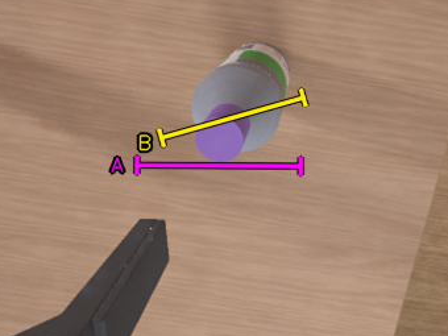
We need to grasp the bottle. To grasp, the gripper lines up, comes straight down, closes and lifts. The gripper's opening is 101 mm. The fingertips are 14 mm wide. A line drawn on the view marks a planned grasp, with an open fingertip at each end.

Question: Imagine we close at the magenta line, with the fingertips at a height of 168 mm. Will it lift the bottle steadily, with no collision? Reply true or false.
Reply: false
